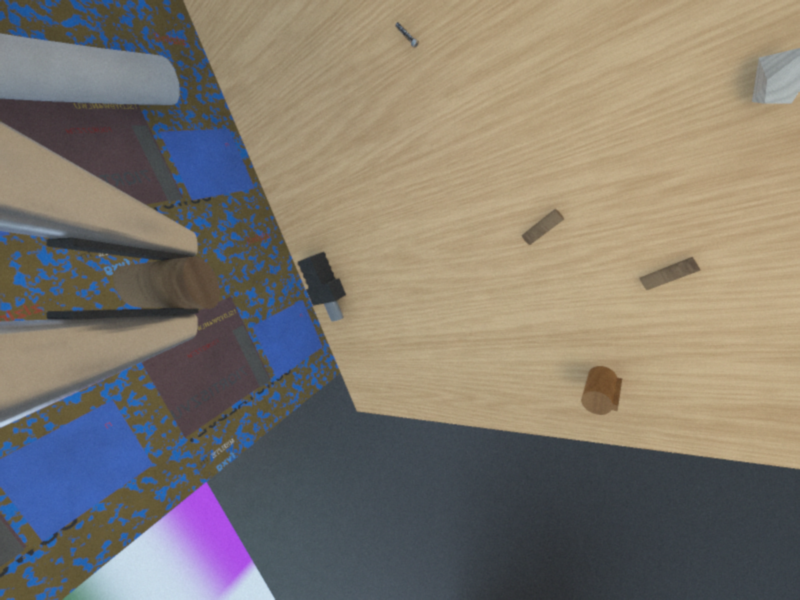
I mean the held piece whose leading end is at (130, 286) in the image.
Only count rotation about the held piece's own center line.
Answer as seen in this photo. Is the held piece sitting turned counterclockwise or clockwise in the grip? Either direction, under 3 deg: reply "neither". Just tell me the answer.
counterclockwise

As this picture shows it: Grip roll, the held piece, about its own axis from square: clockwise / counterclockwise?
counterclockwise

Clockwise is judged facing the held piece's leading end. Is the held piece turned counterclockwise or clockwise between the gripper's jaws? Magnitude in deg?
clockwise, 23.2 deg

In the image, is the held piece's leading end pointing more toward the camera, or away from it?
away

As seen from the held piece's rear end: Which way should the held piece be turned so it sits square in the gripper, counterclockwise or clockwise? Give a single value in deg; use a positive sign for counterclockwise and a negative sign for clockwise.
-23.2
